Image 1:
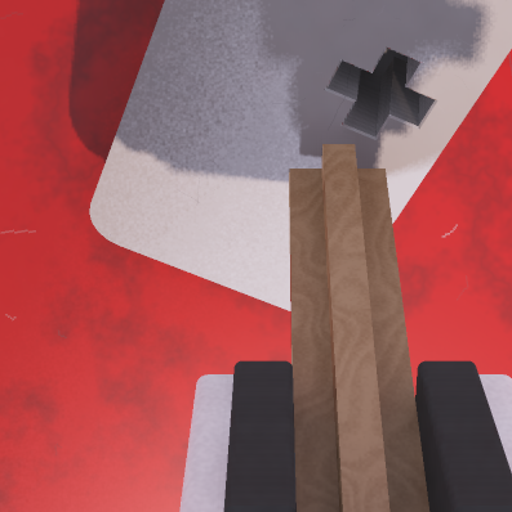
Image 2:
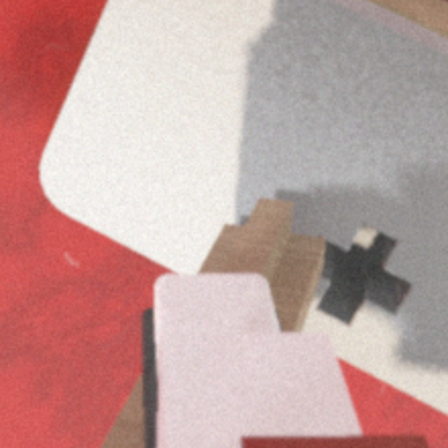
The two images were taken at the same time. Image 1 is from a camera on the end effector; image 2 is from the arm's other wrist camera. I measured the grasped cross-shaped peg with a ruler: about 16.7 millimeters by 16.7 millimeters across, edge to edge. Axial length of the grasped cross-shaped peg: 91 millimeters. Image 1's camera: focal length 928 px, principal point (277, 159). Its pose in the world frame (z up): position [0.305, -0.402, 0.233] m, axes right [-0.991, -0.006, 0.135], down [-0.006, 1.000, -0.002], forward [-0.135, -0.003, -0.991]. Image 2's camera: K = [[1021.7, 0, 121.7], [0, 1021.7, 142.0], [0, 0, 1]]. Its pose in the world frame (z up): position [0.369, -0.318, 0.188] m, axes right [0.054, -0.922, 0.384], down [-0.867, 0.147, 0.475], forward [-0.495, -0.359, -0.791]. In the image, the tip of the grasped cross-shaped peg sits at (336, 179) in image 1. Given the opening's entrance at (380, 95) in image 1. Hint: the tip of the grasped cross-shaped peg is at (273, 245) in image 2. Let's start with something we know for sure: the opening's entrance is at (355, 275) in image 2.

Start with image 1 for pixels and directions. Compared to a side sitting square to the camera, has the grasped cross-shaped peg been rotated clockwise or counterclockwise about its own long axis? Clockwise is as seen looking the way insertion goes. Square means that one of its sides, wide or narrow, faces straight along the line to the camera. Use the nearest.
Clockwise
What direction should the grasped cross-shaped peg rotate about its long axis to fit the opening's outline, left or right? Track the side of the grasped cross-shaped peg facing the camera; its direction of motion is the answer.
Right
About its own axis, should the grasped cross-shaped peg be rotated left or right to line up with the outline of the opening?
Right
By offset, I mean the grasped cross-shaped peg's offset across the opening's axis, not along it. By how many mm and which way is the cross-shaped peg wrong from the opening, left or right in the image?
6 mm left
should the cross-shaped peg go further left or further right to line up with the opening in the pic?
further right
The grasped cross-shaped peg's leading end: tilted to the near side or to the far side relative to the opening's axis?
Near side
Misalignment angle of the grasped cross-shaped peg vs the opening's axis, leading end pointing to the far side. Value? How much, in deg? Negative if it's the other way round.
-3
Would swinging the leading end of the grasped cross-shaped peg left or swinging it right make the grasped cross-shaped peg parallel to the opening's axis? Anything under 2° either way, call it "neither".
Right
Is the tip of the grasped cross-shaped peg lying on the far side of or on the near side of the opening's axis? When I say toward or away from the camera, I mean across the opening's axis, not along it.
Far side
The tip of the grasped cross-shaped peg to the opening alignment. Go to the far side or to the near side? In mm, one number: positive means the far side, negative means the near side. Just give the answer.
-14
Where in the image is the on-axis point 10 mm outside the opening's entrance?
(377, 129)
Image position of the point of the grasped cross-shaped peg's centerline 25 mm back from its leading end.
(344, 289)
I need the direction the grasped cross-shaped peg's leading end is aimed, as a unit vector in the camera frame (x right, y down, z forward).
[0.00, -0.67, 0.75]
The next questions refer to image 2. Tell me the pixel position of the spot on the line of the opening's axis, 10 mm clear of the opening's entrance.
(352, 298)
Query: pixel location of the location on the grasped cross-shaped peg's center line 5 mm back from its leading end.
(267, 259)
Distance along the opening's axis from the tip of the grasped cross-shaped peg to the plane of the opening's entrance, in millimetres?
7 mm
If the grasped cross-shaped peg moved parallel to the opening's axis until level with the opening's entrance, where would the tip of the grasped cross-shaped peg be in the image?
(278, 230)
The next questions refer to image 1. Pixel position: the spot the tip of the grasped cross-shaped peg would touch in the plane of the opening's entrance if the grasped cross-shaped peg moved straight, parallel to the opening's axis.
(340, 154)
